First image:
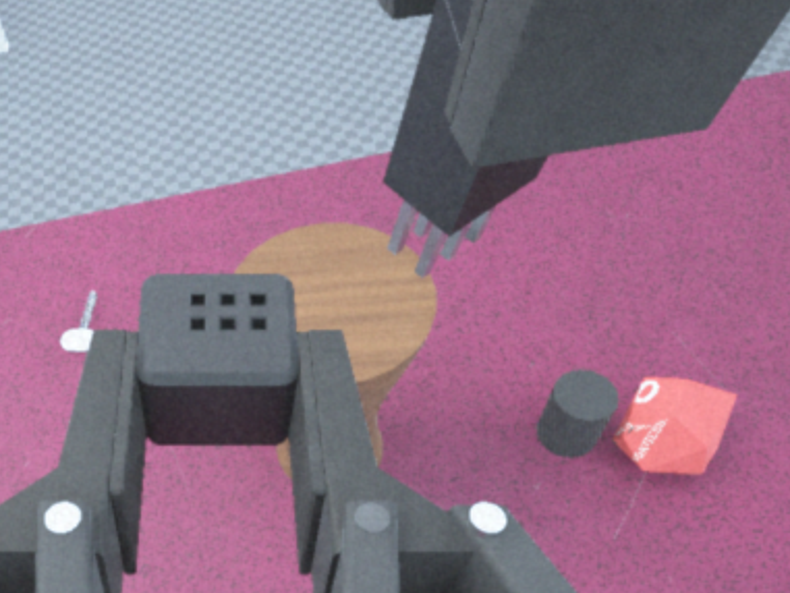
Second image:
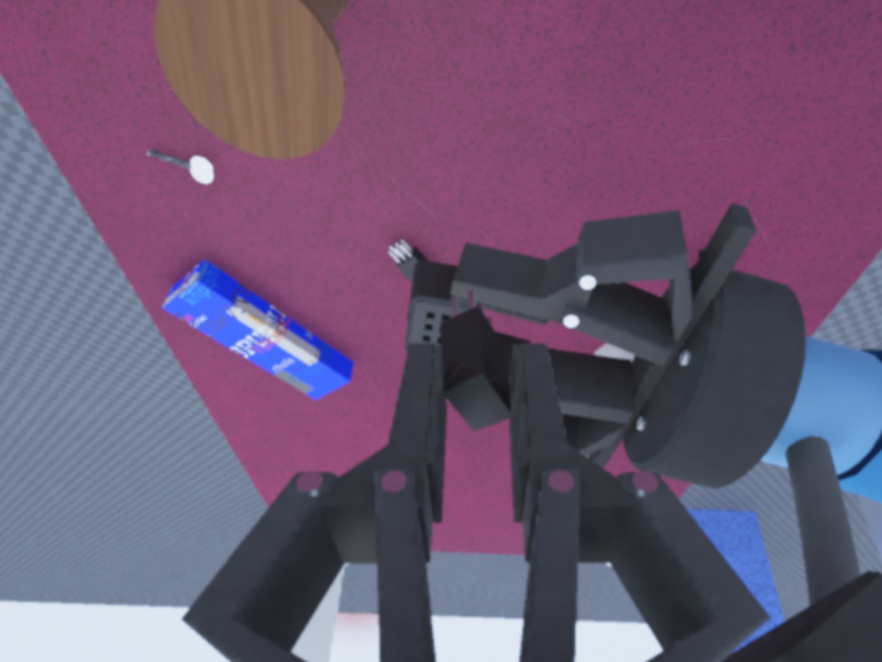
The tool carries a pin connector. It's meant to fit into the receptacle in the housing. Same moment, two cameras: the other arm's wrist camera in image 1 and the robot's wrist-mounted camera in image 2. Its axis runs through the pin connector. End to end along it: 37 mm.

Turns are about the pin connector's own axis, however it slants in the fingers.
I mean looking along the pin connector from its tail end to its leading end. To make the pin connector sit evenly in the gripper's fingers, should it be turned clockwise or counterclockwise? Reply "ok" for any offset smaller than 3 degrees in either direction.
Clockwise
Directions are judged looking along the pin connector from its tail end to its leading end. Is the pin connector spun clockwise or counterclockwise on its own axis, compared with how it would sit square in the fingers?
Counterclockwise
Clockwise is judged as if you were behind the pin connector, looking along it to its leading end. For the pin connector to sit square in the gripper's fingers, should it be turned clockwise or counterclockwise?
Clockwise
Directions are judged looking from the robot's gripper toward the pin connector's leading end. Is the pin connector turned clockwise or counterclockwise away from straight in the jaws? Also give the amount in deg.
Counterclockwise, 27.4 degrees
